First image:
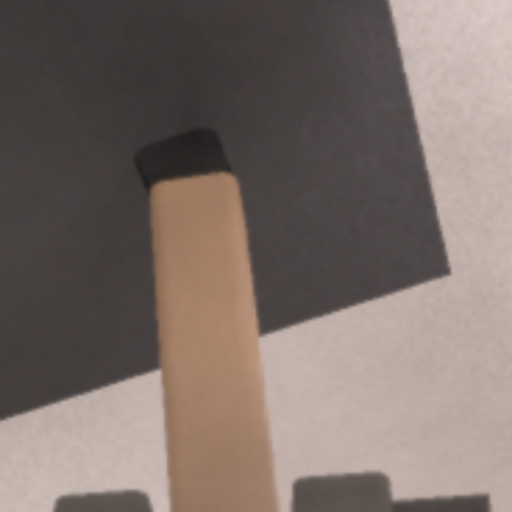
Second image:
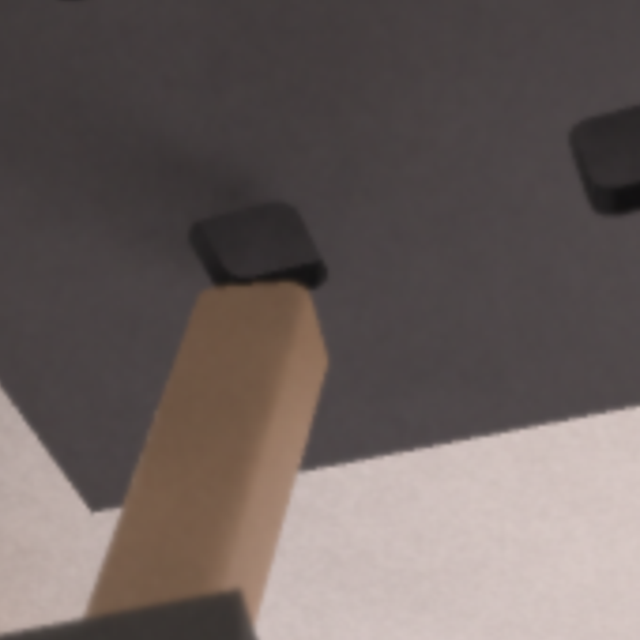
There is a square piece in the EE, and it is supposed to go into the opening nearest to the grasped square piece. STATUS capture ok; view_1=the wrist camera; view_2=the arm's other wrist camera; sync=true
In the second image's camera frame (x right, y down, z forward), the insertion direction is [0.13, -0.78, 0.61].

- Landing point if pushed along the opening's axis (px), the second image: [274, 258]
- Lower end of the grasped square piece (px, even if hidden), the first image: [197, 205]
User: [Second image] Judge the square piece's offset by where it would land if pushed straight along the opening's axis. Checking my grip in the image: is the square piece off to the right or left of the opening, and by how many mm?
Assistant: Right, 1.2 mm
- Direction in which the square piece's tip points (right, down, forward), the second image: [0.23, -0.73, 0.65]
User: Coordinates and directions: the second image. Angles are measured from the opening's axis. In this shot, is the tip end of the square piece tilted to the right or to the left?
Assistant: It's tilted to the right.
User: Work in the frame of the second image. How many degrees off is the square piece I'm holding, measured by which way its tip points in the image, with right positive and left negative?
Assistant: 6°
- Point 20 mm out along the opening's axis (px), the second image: [224, 466]
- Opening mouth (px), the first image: [184, 170]
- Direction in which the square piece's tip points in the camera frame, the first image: [-0.11, -0.78, 0.62]
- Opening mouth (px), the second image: [258, 255]
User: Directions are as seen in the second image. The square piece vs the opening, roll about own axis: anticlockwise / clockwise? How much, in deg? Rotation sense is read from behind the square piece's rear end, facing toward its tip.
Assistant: Clockwise, 8°
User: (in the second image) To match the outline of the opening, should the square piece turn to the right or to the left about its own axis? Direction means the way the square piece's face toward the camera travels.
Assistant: Left
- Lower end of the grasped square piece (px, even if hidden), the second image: [264, 327]
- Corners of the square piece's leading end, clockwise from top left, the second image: [203, 290], [301, 283], [324, 363], [228, 368]
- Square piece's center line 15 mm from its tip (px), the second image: [216, 479]
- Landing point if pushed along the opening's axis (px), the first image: [187, 160]
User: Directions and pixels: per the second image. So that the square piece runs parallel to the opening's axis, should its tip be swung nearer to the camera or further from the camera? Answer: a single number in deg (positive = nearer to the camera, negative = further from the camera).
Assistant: +3
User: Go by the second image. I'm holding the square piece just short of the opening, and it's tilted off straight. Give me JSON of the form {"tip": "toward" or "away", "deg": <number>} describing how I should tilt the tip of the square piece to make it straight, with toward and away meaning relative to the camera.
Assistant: {"tip": "toward", "deg": 3}
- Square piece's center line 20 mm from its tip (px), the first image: [213, 372]
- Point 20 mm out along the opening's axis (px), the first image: [215, 310]
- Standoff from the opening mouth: 6.9 mm
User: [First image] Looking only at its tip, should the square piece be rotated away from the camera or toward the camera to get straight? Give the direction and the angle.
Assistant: Away from the camera, 4°
